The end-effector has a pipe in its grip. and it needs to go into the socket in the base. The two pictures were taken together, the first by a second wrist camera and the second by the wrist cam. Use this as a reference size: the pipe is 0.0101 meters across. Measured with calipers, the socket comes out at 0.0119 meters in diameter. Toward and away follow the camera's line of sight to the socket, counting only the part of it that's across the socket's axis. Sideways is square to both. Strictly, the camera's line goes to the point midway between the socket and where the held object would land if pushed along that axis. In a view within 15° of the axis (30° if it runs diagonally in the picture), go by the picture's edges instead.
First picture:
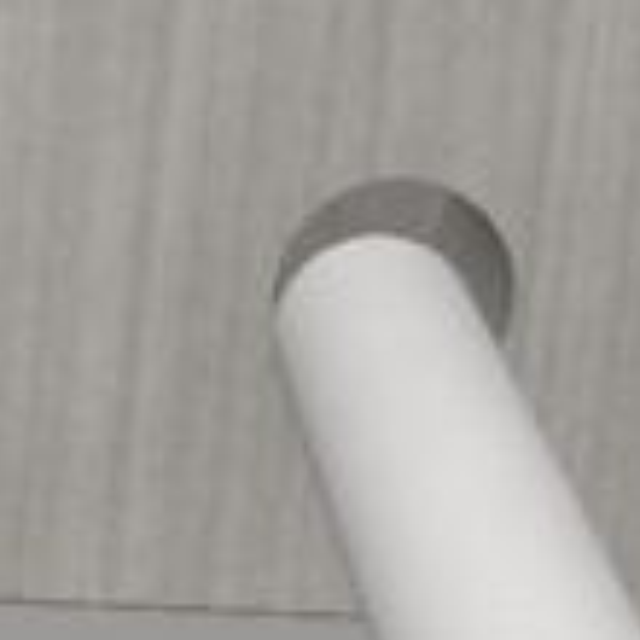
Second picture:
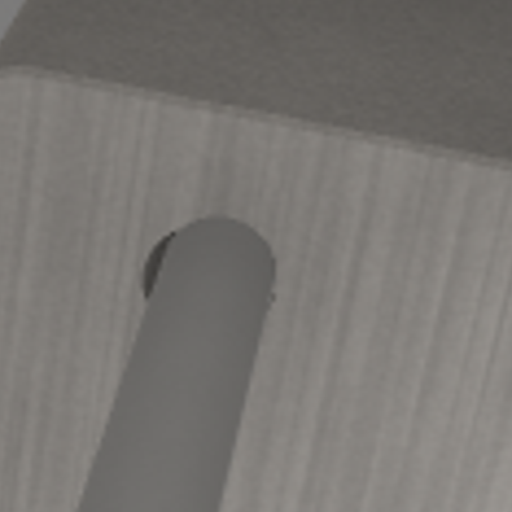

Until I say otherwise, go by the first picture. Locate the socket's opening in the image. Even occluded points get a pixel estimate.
(395, 295)
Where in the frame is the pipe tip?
(375, 335)
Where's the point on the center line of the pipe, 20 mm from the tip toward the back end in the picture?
(431, 465)
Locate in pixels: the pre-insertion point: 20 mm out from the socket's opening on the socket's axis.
(453, 421)
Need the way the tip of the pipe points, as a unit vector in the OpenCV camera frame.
[-0.23, -0.24, 0.94]
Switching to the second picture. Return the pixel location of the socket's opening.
(208, 285)
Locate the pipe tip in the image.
(219, 267)
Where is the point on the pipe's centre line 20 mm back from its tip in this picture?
(187, 381)
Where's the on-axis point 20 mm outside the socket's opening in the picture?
(174, 399)
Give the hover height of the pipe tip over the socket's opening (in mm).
0
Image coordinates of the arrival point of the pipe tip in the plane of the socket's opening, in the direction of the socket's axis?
(220, 267)
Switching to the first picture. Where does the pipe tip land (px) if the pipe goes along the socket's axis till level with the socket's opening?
(375, 334)
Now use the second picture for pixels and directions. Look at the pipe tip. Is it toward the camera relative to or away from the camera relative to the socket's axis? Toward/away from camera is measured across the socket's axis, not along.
Toward
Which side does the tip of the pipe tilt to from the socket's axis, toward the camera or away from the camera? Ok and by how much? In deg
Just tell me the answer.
0.0°
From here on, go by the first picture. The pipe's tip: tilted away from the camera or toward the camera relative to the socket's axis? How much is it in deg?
0.0°
